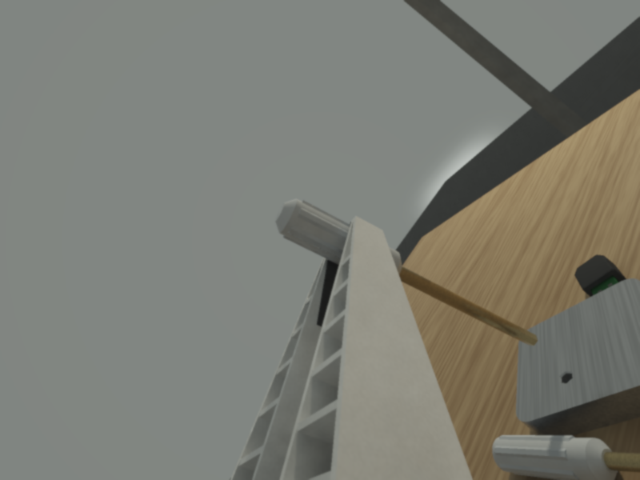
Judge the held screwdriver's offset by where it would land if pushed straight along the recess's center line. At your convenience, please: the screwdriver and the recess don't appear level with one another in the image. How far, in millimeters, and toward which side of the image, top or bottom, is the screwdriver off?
Toward the top, 2.8 mm
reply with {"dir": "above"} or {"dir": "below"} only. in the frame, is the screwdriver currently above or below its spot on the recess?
{"dir": "above"}
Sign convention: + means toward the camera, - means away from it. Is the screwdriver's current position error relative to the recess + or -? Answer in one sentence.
The error is -.
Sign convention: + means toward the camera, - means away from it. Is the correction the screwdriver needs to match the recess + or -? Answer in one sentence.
The correction is +.
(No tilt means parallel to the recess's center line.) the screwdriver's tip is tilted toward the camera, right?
no
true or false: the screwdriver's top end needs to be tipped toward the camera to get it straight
false
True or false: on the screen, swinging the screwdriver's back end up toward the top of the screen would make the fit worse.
False
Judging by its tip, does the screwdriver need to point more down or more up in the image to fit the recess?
down
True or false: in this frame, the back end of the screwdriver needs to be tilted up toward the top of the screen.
True
